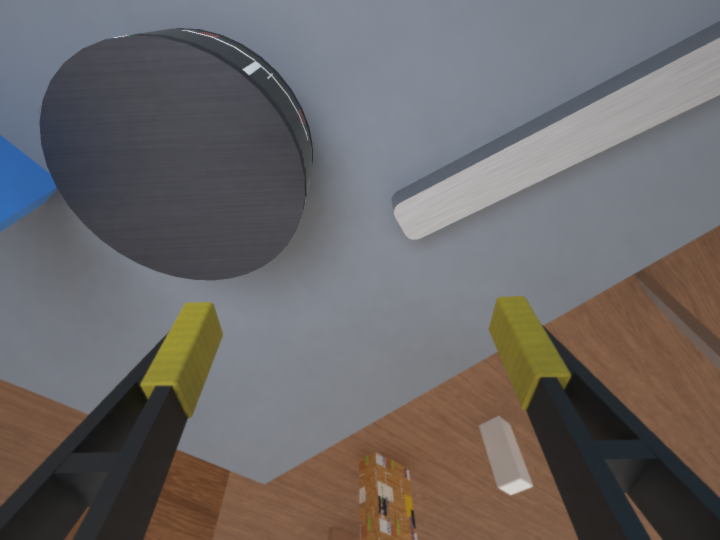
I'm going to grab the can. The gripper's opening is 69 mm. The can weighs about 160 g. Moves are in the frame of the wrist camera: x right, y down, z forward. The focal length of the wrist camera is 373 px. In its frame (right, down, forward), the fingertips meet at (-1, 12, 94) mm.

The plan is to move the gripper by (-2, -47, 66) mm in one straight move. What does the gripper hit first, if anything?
The can
